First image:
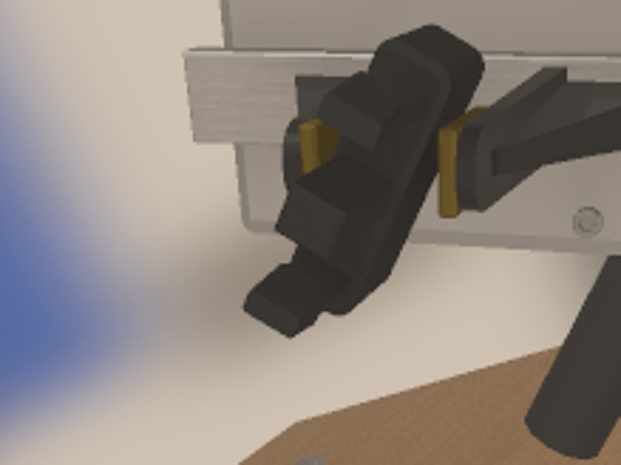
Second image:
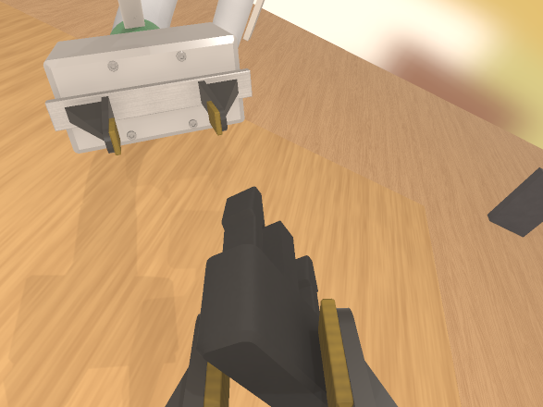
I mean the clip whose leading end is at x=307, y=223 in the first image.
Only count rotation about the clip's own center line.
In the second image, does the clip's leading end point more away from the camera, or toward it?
Away
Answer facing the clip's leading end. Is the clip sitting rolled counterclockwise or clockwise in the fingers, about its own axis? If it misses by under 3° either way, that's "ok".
Clockwise
